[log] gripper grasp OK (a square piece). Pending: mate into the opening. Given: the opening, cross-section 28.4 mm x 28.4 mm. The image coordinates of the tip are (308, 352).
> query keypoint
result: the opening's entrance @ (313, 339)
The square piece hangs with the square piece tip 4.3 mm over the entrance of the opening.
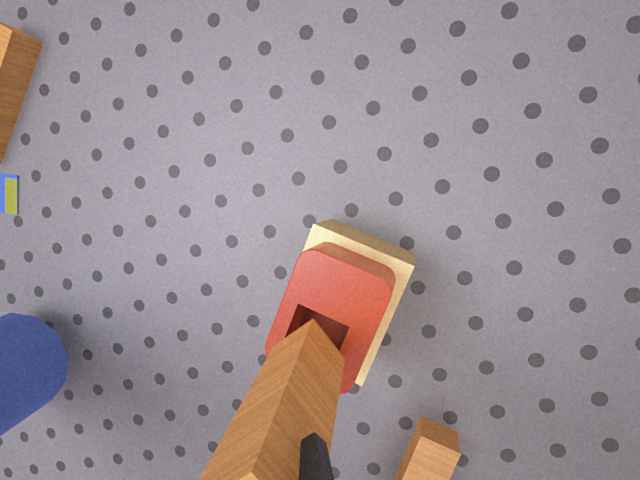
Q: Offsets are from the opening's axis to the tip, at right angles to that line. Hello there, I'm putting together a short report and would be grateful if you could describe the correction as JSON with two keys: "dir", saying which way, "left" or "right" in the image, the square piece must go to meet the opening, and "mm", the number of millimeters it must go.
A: {"dir": "right", "mm": 1.3}
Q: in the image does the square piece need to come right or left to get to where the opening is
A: right
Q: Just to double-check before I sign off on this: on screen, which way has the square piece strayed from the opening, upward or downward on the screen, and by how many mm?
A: Downward, 5.2 mm
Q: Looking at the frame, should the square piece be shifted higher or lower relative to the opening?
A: Higher
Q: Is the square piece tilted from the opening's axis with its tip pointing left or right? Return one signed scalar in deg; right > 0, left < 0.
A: -6
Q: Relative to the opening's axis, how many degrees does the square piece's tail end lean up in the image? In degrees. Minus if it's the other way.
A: -4
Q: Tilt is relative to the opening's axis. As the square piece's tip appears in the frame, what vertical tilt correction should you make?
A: Tip tilted down
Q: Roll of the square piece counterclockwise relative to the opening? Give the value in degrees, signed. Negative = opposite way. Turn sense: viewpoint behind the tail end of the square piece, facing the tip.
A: -32
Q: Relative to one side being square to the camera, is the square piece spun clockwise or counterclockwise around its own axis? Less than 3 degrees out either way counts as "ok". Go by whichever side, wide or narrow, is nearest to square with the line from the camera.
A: clockwise
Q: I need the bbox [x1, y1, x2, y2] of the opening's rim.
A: [278, 303, 349, 376]
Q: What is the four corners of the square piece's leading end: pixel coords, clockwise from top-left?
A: (273, 346), (313, 318), (345, 358), (304, 385)
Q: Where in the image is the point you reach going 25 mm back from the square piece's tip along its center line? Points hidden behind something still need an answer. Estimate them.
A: (299, 377)
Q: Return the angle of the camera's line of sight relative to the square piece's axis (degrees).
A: 27
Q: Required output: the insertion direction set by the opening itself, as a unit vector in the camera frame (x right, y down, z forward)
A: [0.23, -0.11, 0.97]
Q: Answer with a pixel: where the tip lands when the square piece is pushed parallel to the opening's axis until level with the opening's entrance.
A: (310, 349)
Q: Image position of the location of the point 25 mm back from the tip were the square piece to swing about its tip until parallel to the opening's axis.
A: (294, 373)
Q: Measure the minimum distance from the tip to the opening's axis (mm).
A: 5.3
